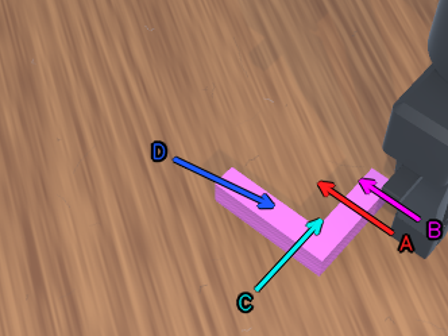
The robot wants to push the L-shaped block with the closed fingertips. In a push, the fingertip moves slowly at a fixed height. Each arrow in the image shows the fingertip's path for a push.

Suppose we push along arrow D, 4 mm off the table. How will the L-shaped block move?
It slides along with almost no turn.
